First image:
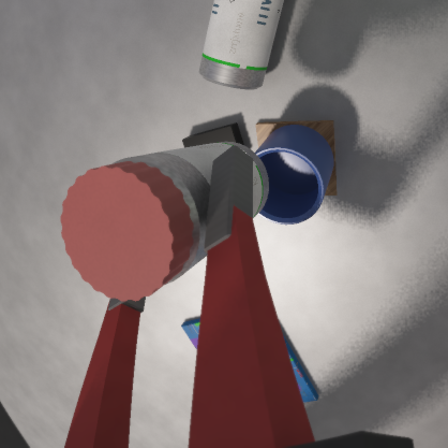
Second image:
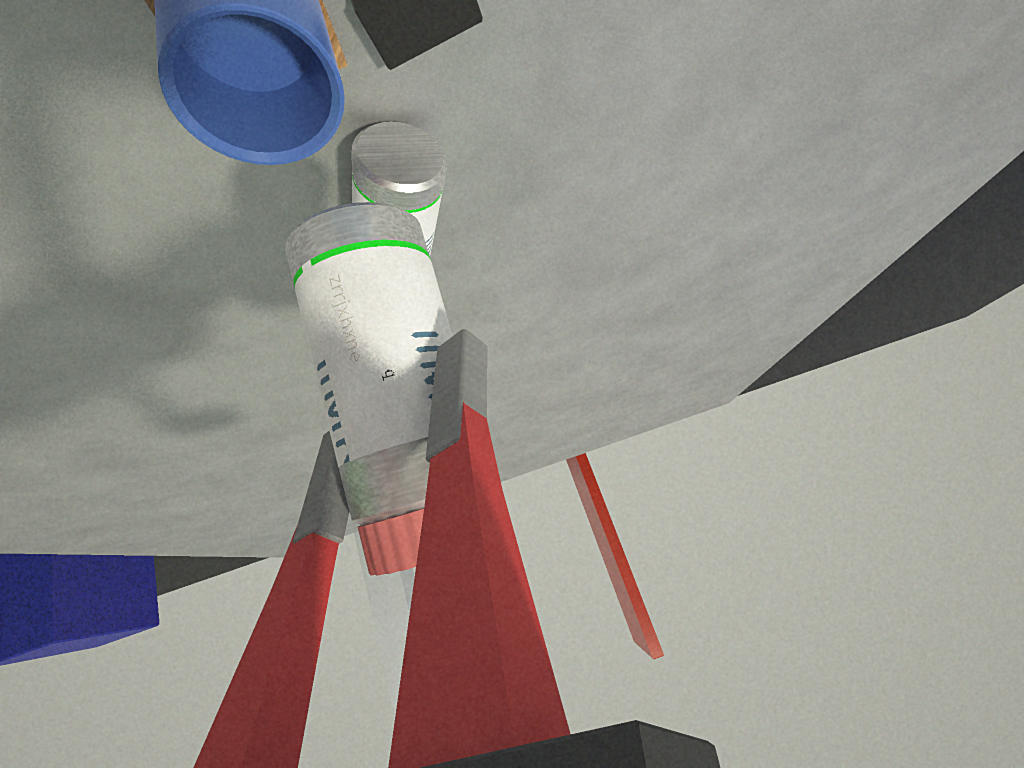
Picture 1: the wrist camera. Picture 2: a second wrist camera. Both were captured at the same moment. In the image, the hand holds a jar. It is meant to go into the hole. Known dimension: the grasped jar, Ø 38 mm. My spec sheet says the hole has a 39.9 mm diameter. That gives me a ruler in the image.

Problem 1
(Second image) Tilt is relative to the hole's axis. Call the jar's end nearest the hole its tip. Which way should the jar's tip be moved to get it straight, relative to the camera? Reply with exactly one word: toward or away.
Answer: away
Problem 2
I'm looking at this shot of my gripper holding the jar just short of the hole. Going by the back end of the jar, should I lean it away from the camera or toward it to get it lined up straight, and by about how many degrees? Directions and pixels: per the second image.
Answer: Toward the camera, 16°
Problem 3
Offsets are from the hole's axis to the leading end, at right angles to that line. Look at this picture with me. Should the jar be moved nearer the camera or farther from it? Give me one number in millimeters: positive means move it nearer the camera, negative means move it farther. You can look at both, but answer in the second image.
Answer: +16.5 mm
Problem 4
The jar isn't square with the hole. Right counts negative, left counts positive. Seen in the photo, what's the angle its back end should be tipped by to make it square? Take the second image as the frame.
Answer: 2°
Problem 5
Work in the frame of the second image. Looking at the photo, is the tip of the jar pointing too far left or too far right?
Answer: It's pointing too far left.
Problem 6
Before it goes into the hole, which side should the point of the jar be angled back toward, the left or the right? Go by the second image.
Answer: It should be angled back toward the right.
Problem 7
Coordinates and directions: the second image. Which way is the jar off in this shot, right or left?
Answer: It's off to the right.
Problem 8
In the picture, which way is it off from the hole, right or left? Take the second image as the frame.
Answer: right
